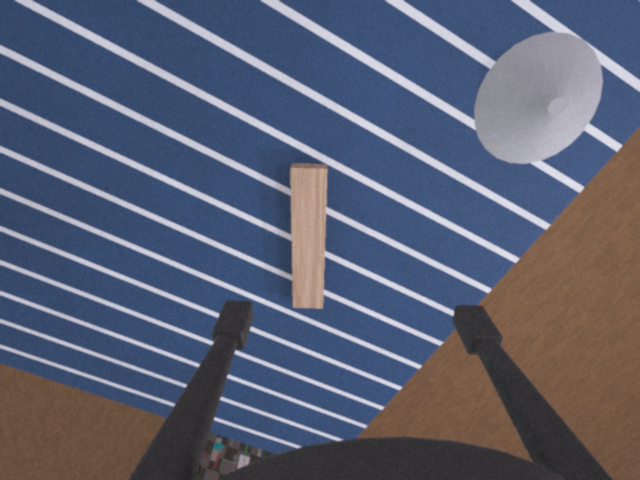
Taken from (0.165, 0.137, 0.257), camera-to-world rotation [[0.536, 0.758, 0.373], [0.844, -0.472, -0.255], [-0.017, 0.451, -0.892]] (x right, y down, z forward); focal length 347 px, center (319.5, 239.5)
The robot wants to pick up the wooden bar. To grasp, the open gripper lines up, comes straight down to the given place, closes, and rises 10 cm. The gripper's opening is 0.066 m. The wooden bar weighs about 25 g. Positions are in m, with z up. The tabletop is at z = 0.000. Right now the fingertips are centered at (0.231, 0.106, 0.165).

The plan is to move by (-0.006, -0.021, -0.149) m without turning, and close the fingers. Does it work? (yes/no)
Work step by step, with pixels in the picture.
Open fingertips: (264, 186) and (355, 187)
Their height above the table: 0.016 m
Way in: clear.
Between the pads: nothing. They close 0.003 m short of it.
Answer: no

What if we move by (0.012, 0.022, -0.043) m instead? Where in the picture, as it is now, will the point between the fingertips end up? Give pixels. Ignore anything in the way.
(404, 245)
